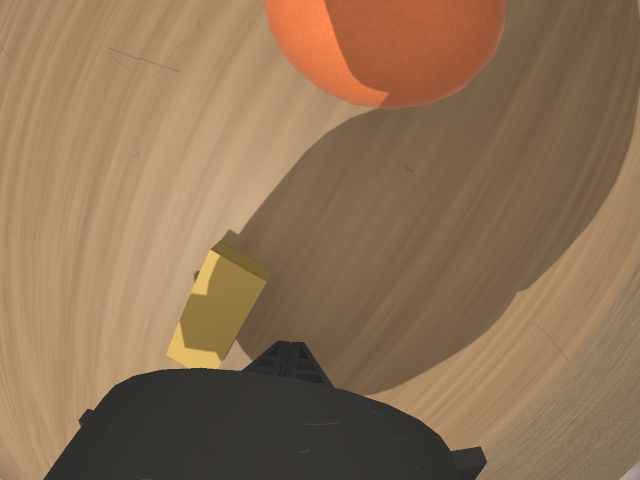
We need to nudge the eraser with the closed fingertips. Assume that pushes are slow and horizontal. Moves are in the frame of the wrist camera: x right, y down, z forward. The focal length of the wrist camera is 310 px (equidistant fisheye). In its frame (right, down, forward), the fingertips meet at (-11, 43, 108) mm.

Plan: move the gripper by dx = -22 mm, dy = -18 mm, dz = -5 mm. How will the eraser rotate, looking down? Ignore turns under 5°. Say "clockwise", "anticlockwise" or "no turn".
anticlockwise

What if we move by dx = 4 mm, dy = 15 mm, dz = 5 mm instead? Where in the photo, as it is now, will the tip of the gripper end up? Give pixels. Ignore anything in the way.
(304, 385)
